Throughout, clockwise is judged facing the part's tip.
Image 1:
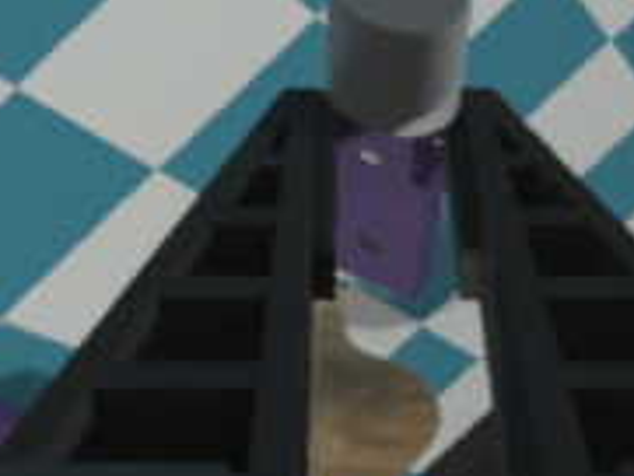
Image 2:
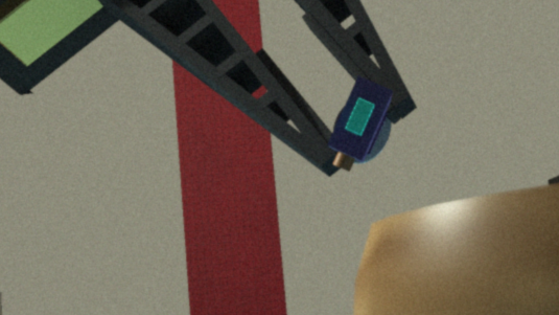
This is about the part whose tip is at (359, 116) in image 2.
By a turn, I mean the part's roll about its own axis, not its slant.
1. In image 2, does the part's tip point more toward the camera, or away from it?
toward
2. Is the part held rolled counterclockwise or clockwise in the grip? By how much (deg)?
counterclockwise, 27°
